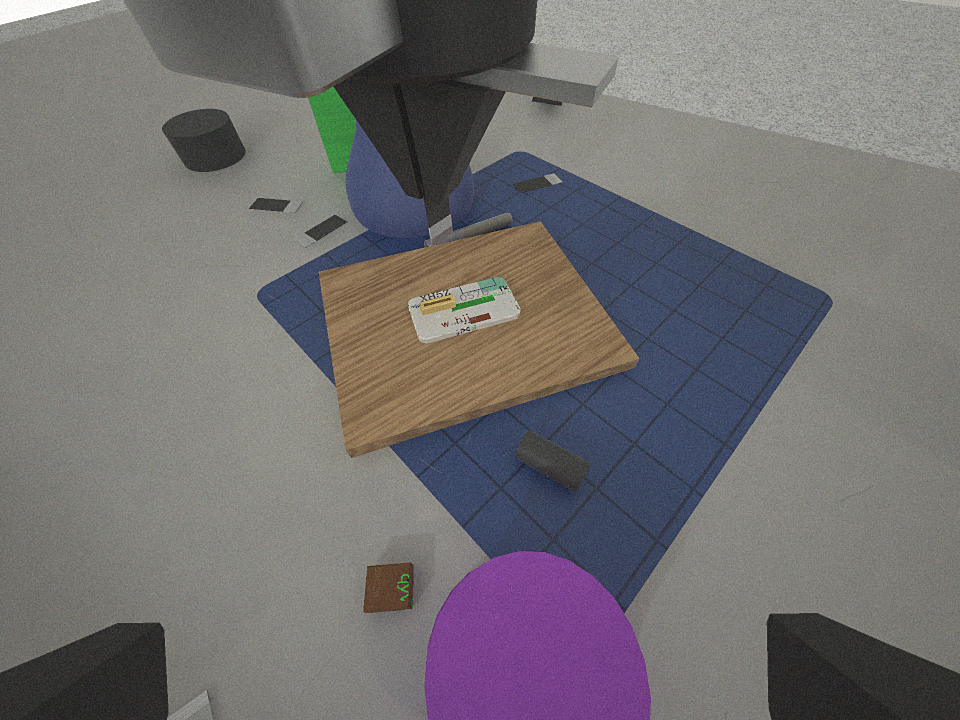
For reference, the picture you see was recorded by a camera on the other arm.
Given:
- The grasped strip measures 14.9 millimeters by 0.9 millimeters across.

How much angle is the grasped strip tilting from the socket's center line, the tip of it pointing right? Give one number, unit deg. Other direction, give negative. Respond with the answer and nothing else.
2

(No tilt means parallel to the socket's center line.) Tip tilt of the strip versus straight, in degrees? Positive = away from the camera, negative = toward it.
-6°

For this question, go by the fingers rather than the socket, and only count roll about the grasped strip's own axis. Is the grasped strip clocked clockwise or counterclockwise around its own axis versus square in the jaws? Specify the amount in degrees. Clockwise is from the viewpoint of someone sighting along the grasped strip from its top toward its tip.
12° clockwise

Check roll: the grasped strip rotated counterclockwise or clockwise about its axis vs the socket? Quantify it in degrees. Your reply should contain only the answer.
33° counterclockwise

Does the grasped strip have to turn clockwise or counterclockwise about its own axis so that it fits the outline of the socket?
Clockwise
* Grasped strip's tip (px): (442, 239)
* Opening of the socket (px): (437, 301)
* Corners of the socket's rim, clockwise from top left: (423, 303), (450, 296), (451, 299), (424, 306)
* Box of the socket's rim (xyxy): [423, 296, 451, 306]
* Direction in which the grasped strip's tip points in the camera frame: [0.06, 0.65, 0.76]
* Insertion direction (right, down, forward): [0.01, 0.58, 0.82]
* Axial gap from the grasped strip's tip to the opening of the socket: 42.3 mm
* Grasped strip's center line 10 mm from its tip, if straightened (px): (440, 221)
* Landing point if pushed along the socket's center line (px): (449, 299)
